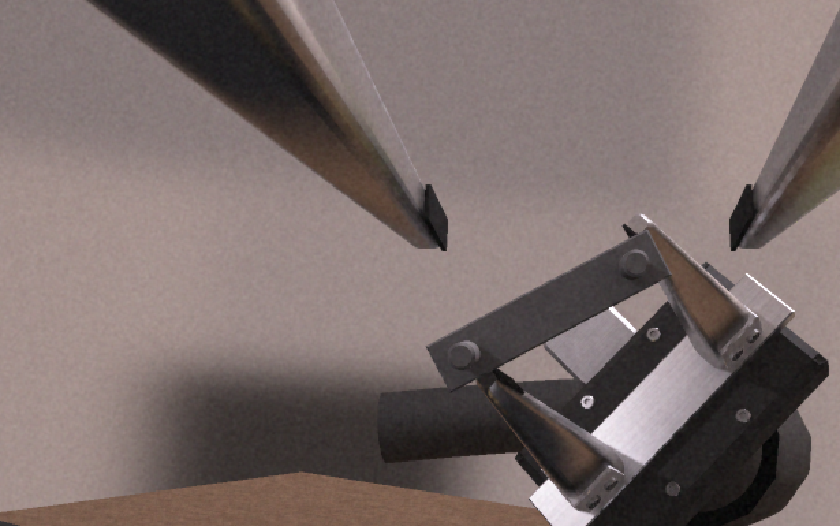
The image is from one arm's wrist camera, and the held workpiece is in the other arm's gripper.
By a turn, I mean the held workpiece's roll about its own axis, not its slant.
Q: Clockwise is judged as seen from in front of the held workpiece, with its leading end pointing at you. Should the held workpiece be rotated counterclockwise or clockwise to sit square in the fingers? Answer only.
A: counterclockwise
